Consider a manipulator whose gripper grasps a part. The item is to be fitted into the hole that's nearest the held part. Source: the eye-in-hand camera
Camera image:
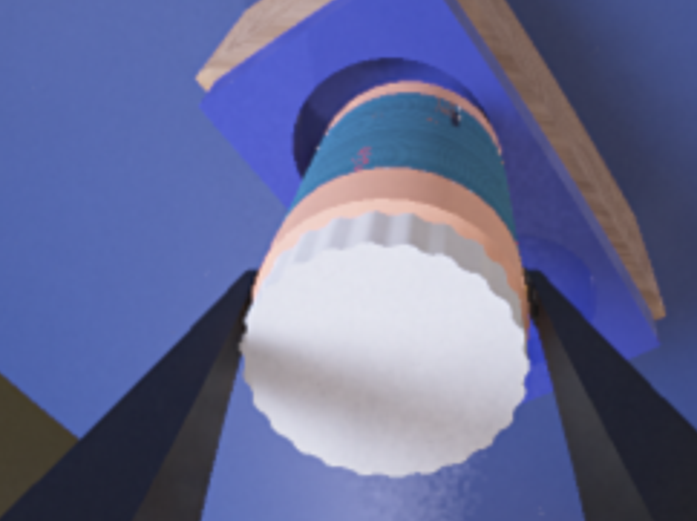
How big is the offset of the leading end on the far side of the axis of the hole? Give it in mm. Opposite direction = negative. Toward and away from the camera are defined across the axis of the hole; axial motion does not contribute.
1.2
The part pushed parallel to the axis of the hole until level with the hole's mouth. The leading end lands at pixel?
(412, 158)
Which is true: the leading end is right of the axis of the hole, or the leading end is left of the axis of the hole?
right
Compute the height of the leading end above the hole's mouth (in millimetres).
6.3 mm
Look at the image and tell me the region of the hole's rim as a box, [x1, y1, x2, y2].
[292, 58, 493, 234]
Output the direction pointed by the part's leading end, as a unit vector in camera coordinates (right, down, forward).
[0.07, -0.44, 0.89]
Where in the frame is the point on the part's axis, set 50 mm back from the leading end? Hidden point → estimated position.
(400, 248)
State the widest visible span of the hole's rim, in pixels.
202 px
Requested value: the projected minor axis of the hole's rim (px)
175 px
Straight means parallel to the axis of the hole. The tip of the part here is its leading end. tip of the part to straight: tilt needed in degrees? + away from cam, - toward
-10°
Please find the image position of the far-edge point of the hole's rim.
(383, 234)
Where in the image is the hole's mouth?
(392, 152)
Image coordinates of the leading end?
(411, 169)
